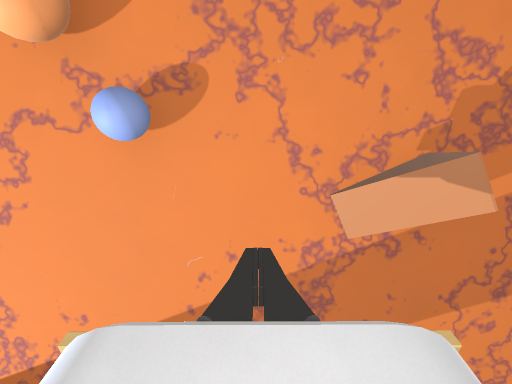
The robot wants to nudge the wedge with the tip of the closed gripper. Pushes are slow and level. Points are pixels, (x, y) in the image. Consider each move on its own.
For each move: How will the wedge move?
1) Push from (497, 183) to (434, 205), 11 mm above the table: It slides, and turns clockwise by about 30° (seen from above).
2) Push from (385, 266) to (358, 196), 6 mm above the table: It slides, and turns clockwise by about 40° (seen from above).
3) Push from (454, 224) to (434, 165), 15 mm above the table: It slides, and turns counterclockwise by about 40° (seen from above).
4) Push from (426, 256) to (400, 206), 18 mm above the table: It slides, and turns clockwise by about 25° (seen from above).
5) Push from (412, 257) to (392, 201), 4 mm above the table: It slides, and turns clockwise by about 25° (seen from above).
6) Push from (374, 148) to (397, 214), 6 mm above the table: It slides, and turns counterclockwise by about 50° (seen from above).
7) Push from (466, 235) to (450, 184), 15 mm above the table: It slides, and turns counterclockwise by about 20° (seen from above).
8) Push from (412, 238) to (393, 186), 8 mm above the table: It slides, and turns clockwise by about 35° (seen from above).
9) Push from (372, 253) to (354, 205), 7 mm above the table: It slides, and turns clockwise by about 30° (seen from above).
